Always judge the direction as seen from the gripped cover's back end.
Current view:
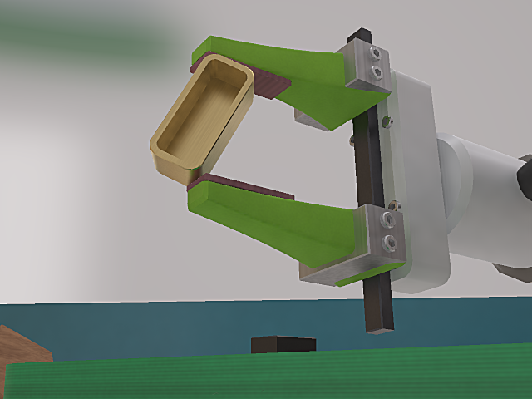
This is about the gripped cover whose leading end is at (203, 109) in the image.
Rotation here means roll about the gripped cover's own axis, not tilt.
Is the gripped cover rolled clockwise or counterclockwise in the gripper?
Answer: counterclockwise

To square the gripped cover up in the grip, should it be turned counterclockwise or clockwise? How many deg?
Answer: clockwise, 28°
